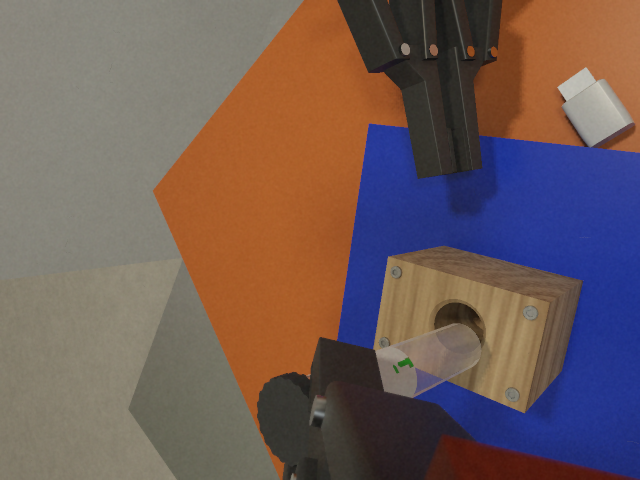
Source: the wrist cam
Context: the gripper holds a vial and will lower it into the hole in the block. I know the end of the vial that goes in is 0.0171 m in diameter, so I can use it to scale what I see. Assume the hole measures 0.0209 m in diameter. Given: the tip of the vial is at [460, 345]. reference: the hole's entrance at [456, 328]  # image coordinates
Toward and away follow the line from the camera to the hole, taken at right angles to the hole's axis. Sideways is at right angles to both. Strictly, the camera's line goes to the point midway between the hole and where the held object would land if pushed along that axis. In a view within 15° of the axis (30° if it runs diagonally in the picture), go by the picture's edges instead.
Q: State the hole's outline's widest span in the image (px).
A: 54 px

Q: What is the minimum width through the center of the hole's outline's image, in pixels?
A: 46 px

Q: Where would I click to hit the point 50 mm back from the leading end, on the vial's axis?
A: [382, 379]

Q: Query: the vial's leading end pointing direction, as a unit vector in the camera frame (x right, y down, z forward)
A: [0.66, -0.04, 0.75]

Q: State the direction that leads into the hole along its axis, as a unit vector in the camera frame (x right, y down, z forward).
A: [0.61, -0.07, 0.79]

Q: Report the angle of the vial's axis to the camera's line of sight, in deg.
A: 30 deg

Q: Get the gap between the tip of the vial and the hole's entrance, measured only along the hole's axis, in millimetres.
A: 12.0 mm

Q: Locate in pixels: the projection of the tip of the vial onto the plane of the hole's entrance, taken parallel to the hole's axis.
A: [473, 338]

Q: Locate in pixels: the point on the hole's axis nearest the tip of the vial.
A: [443, 335]

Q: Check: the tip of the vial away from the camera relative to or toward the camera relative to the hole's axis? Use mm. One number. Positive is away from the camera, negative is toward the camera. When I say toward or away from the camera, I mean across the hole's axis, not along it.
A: -4.2

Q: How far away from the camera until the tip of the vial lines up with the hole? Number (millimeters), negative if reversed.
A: 4.2

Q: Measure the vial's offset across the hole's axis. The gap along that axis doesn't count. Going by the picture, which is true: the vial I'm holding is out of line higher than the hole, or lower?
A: lower

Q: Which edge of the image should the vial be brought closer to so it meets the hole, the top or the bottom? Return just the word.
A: top

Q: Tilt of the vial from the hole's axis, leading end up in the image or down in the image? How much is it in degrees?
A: Down, 4 deg

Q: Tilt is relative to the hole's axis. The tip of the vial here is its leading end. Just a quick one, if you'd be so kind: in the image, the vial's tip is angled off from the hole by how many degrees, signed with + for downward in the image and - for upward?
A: +4°

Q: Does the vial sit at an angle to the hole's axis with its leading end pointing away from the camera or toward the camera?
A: Toward

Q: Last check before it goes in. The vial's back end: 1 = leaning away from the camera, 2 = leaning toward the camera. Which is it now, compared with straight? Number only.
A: 1

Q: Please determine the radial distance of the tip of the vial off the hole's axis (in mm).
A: 7.5 mm
